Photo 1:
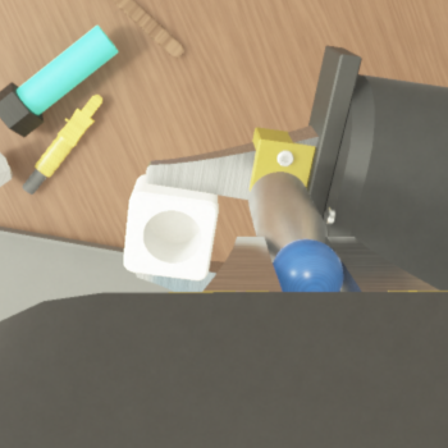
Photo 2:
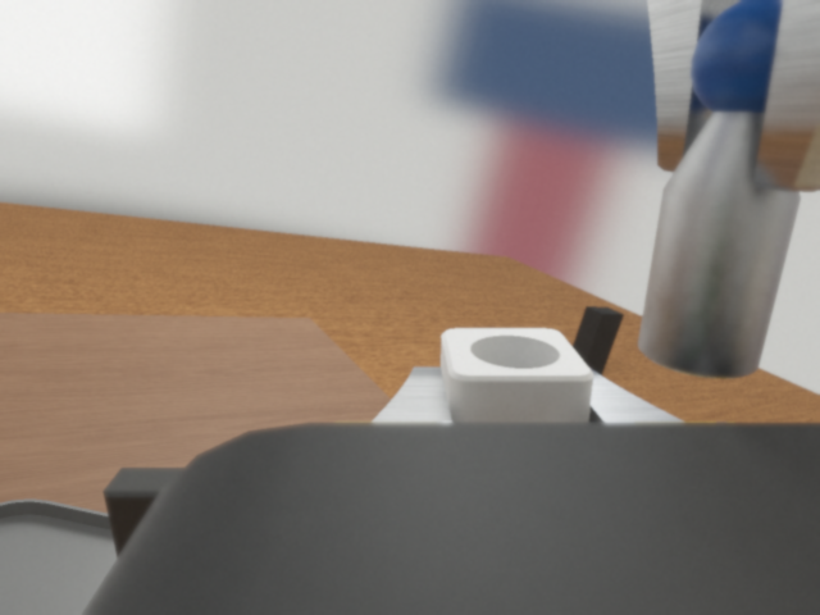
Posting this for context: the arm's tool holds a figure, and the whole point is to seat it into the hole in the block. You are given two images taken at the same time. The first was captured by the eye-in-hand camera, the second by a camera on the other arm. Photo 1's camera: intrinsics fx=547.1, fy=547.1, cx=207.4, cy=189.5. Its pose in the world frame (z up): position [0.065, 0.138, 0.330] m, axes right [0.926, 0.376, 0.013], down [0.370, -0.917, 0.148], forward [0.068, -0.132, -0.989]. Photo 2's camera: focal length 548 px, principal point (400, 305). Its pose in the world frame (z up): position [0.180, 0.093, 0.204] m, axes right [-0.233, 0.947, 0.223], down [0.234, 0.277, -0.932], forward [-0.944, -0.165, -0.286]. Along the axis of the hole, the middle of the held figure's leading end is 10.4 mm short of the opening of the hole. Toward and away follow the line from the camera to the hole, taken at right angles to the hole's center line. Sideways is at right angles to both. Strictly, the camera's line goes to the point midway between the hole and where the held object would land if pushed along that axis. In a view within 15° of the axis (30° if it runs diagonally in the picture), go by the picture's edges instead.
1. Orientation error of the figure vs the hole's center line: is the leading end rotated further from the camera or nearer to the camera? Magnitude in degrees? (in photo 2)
2° further
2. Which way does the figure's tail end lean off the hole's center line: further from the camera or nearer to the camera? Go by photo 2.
nearer
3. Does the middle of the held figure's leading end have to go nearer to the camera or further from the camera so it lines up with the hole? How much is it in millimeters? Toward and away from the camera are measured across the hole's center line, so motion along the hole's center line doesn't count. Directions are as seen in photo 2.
18.1 mm further
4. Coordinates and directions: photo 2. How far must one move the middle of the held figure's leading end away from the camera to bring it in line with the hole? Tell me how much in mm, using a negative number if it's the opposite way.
18.1
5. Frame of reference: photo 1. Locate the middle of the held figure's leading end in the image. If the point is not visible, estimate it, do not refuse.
(277, 198)
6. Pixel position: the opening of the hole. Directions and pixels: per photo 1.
(172, 237)
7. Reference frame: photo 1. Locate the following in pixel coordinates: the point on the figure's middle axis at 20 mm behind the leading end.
(290, 230)
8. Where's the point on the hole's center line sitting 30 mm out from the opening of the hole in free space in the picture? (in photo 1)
(163, 290)
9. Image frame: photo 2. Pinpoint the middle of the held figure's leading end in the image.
(695, 355)
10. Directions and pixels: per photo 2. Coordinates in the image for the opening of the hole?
(514, 350)
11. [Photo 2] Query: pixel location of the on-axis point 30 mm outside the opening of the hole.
(524, 201)
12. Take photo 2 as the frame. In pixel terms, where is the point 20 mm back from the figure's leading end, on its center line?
(722, 223)
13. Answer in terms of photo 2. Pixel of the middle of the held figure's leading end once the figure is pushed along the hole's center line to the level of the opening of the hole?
(684, 417)
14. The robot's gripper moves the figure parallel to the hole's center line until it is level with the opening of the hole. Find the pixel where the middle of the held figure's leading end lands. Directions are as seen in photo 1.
(274, 185)
